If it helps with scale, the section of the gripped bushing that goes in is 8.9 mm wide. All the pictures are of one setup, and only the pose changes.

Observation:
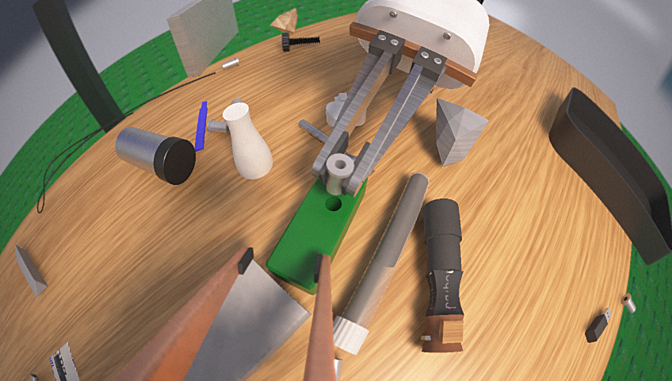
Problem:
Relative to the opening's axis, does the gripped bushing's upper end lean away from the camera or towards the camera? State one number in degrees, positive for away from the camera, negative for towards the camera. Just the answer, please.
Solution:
-0.7

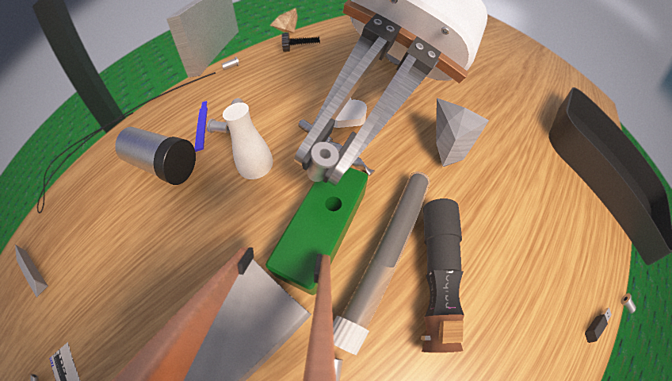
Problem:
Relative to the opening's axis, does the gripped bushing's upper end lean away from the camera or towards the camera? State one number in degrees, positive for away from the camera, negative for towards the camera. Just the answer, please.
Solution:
-9.5

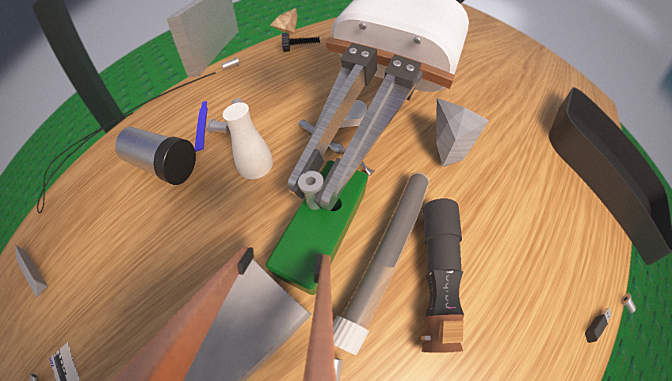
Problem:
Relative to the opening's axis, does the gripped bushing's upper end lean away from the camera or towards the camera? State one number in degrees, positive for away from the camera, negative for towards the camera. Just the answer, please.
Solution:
3.1

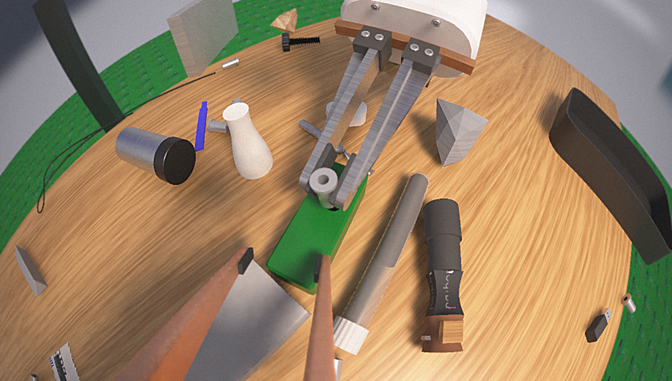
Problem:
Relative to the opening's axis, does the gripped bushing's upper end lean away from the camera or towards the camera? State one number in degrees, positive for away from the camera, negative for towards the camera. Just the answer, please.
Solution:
-2.5

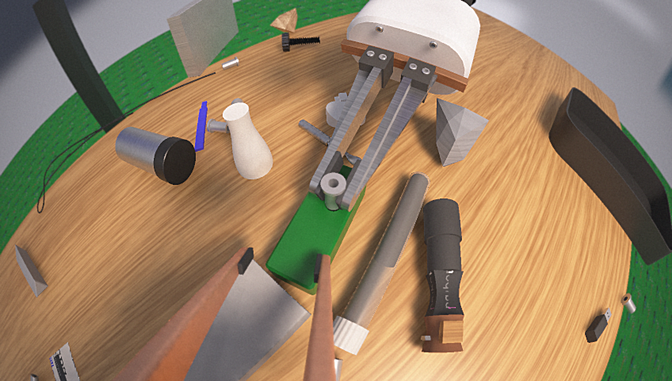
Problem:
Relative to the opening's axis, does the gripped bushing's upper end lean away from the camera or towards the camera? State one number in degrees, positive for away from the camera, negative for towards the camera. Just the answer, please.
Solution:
-0.3
